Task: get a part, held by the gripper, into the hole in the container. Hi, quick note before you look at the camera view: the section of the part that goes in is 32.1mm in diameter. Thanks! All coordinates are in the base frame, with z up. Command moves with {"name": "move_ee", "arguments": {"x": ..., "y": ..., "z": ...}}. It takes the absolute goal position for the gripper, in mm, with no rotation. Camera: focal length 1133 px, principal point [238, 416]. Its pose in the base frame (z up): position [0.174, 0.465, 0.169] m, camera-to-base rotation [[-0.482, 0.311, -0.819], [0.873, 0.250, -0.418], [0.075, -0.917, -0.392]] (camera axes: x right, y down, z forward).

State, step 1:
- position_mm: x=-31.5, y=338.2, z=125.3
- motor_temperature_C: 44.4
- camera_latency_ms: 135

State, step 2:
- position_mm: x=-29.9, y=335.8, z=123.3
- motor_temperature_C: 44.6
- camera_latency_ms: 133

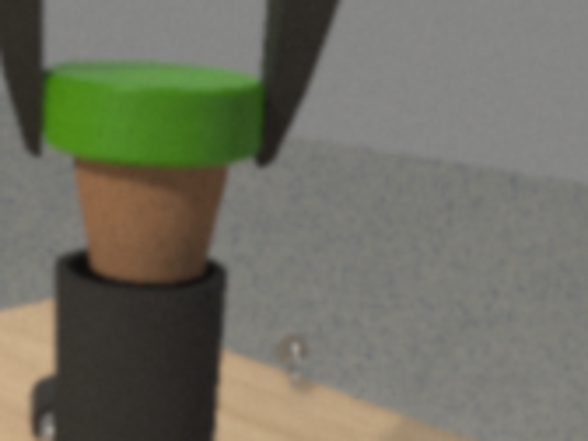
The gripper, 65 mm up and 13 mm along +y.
{"name": "move_ee", "arguments": {"x": -29.9, "y": 348.8, "z": 188.3}}
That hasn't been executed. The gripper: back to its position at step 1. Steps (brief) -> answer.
Now at x=-29.9, y=335.8, z=123.3
Move by x=-1.6, y=2.4, z=2.0
x: -29.9 - 1.6 = -31.5
y: 335.8 + 2.4 = 338.2
z: 123.3 + 2.0 = 125.3
=> {"name": "move_ee", "arguments": {"x": -31.5, "y": 338.2, "z": 125.3}}
